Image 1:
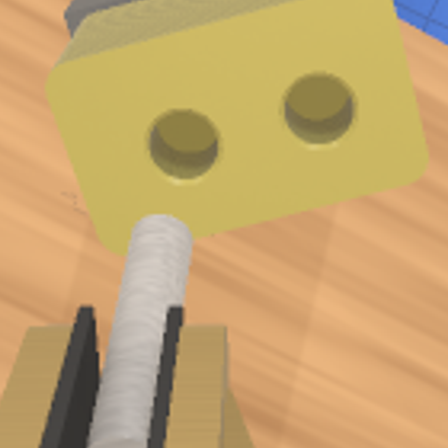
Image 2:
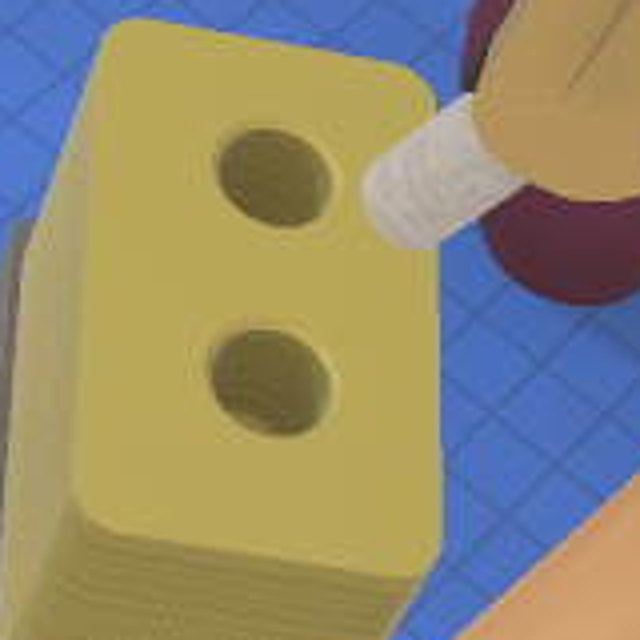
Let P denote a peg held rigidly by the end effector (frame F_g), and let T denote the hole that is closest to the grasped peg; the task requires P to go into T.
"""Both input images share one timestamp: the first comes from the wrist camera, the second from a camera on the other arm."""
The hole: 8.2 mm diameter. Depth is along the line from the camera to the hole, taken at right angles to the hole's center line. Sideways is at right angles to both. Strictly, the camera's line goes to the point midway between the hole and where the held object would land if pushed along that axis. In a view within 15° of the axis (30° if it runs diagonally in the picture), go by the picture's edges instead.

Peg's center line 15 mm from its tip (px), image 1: (144, 338)
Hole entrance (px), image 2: (273, 377)
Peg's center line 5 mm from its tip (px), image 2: (451, 169)
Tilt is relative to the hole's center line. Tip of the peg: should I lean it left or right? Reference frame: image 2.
Right.
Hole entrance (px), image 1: (183, 147)
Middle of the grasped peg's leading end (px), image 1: (162, 238)
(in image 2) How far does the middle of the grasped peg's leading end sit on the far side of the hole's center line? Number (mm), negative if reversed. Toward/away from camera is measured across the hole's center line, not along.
-0.5
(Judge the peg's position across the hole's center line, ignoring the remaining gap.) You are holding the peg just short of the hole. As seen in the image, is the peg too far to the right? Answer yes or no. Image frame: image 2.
Yes
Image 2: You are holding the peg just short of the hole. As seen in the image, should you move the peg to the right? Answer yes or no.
No
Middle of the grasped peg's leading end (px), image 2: (406, 202)
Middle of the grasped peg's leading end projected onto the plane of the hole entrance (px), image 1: (177, 168)
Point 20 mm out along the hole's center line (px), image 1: (170, 205)
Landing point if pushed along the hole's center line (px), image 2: (306, 401)
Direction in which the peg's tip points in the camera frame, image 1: [0.01, -0.71, 0.71]
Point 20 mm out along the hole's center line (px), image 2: (356, 206)
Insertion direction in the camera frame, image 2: [-0.19, 0.62, 0.76]
